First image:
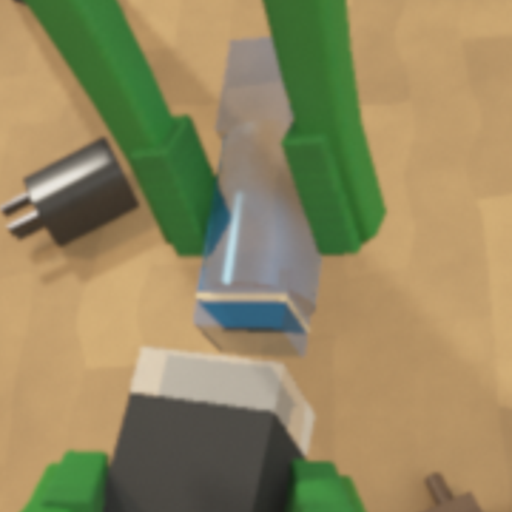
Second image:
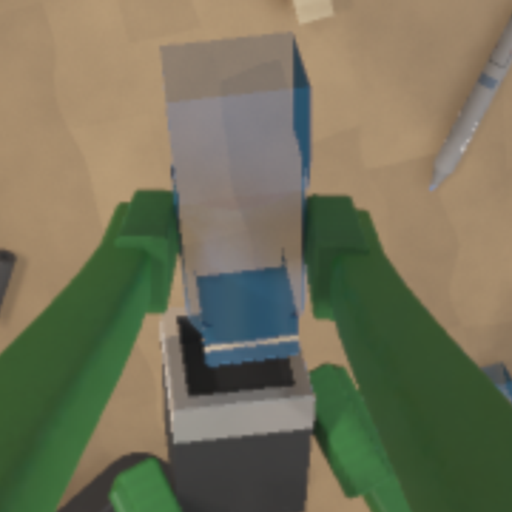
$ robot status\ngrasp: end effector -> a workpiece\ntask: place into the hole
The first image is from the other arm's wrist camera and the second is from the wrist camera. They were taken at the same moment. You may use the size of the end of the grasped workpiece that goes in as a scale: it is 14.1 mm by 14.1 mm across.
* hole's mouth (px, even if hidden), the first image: (231, 380)
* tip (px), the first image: (249, 341)
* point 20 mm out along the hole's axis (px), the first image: (259, 264)
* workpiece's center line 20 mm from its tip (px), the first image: (267, 224)
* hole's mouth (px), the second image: (233, 349)
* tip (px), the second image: (246, 326)
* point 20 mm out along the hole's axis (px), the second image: (235, 257)
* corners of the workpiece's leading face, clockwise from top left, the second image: (200, 299), (281, 289), (295, 355), (209, 366)
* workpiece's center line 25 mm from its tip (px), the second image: (240, 211)
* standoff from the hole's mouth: 6.3 mm
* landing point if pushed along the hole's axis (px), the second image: (245, 353)
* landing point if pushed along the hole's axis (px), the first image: (241, 379)
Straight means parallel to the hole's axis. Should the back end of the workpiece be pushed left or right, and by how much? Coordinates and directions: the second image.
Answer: Right, 3°
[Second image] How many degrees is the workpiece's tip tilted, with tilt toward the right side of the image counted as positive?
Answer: 3°
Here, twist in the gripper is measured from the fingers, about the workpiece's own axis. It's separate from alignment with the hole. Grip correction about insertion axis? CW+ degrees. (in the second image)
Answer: +9°
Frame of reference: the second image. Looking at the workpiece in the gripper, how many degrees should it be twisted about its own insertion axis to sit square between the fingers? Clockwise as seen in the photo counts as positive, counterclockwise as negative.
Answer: 9°
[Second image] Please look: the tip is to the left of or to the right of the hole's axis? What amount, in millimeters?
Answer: 2.0 mm right
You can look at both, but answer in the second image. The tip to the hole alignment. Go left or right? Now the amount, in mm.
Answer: 2.0 mm left
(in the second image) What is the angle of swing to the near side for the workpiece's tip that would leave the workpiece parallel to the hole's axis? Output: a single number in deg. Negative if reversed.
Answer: 4
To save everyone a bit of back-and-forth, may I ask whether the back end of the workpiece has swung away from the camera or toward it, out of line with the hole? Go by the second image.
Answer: Toward
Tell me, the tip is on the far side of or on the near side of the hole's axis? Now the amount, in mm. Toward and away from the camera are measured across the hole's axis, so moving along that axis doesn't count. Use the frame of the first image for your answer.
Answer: 1.6 mm to the near side
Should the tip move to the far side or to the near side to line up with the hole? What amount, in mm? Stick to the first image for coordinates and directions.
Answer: 1.6 mm to the far side
